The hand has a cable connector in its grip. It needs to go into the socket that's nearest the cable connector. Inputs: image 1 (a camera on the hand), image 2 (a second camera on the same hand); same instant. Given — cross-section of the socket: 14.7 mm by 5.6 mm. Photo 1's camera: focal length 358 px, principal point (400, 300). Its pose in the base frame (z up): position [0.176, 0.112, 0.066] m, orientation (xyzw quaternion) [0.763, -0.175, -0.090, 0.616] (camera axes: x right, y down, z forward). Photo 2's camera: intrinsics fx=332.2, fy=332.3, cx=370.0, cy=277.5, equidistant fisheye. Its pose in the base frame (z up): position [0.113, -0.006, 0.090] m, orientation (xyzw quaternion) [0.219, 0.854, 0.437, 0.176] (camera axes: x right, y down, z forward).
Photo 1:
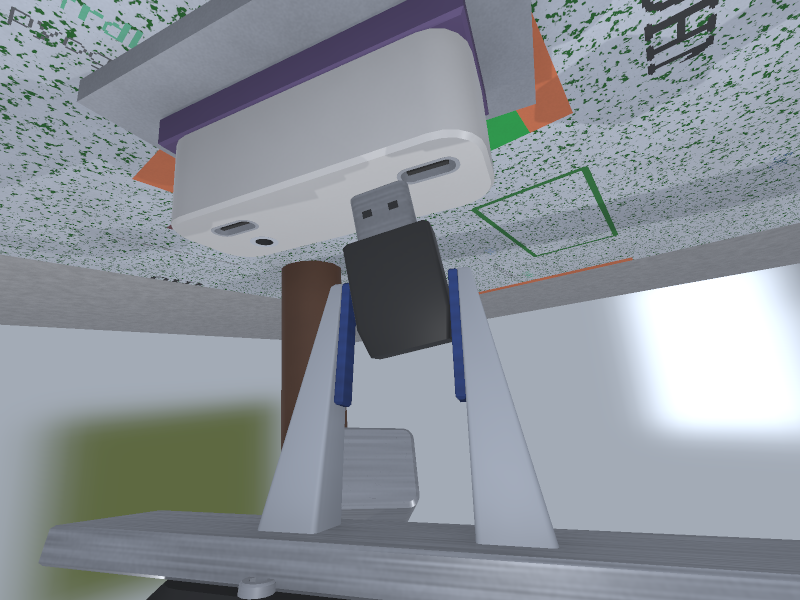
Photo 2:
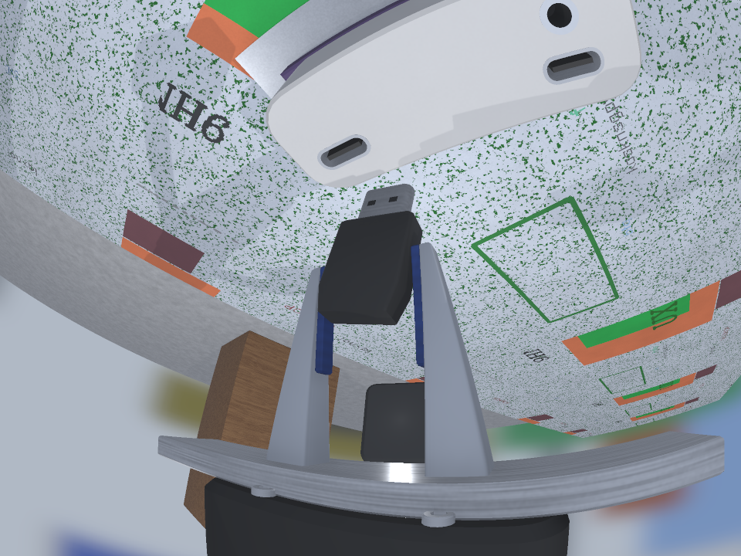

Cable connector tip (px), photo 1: (378, 193)
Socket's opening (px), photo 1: (427, 171)
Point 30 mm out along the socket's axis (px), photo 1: (439, 282)
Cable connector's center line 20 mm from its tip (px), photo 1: (396, 273)
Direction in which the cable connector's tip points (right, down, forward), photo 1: [-0.20, -0.94, 0.26]
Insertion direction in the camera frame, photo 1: [-0.08, -0.97, 0.23]
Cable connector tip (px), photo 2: (390, 192)
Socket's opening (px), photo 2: (343, 152)
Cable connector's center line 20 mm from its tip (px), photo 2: (373, 252)
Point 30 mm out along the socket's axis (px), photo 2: (320, 230)
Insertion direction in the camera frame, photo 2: [0.11, -0.82, 0.56]
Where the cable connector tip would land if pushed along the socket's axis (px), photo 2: (392, 171)
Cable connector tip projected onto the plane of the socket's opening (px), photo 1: (376, 156)
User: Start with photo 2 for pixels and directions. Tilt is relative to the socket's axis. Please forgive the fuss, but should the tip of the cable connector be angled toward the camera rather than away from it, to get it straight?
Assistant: No
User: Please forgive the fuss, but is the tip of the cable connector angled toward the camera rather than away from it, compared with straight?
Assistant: Yes
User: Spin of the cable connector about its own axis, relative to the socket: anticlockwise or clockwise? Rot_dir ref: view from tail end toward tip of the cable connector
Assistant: Clockwise
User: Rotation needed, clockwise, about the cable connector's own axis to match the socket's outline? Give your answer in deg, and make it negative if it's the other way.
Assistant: -6
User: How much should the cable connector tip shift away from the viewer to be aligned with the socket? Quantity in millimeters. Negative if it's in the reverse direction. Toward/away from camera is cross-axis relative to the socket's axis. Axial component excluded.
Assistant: -3.2
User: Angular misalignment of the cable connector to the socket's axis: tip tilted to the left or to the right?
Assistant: Right
